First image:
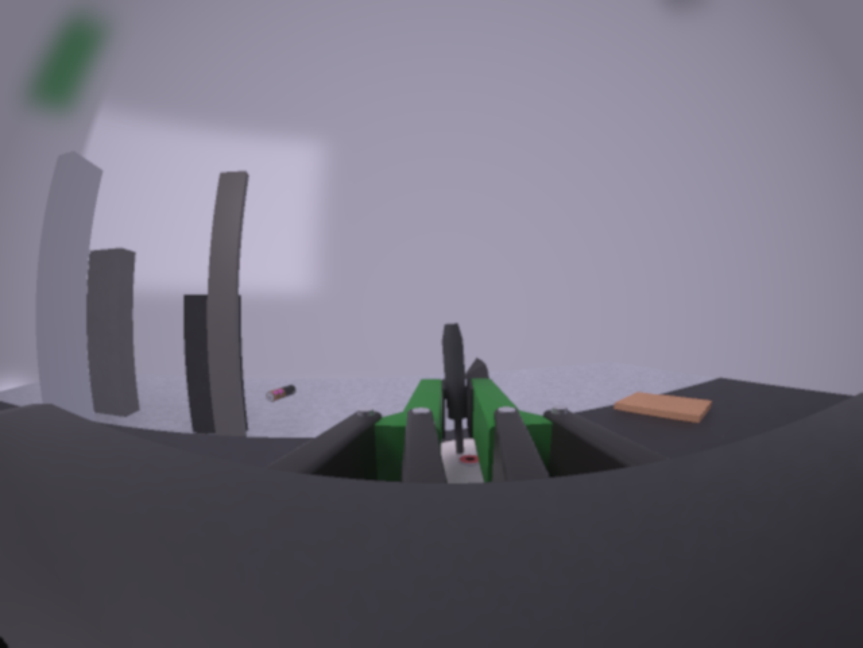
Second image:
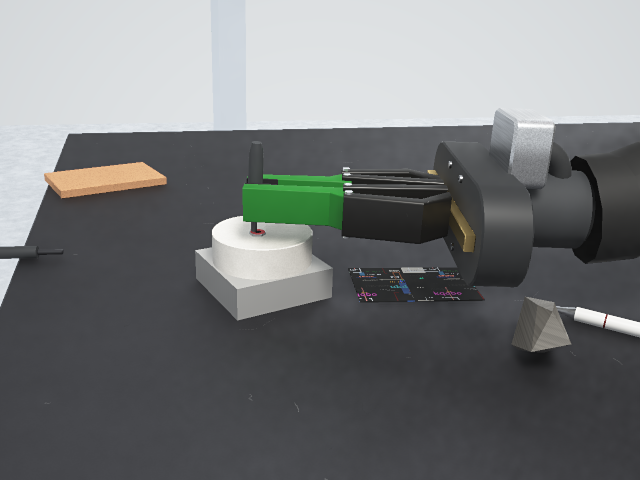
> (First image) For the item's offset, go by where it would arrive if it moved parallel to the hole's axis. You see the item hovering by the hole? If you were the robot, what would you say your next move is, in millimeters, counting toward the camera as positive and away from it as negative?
+1.8 mm

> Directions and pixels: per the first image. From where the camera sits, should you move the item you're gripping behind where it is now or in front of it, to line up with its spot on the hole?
In front

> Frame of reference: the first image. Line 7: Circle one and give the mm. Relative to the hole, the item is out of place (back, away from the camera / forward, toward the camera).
Back, away from the camera, 1.8 mm

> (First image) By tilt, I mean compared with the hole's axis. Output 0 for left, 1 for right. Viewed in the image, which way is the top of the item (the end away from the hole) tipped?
0

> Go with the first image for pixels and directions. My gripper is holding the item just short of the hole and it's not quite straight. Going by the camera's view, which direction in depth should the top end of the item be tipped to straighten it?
Away from the camera

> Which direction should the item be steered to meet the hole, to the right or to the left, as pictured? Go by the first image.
It should be steered to the right.

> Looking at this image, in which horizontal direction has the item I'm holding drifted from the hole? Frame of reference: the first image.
To the left.
